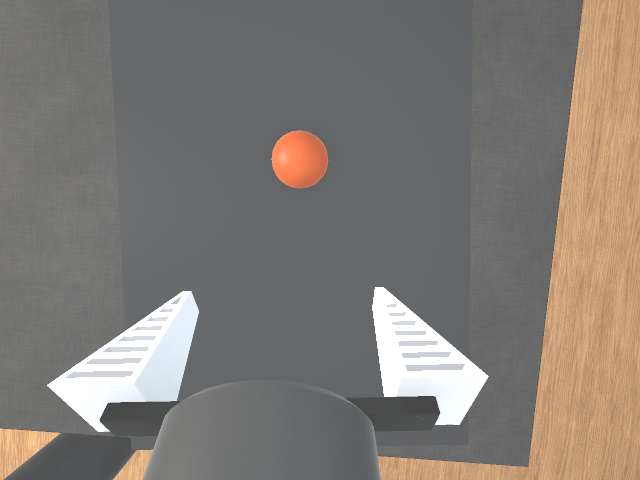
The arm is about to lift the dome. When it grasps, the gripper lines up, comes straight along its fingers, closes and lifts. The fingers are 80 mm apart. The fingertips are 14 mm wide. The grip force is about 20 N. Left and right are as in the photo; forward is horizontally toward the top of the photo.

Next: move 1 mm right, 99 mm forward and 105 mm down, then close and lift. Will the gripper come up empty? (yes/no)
yes

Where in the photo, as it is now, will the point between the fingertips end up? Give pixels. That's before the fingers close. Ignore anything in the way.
[300, 137]

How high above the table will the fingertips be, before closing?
23 mm
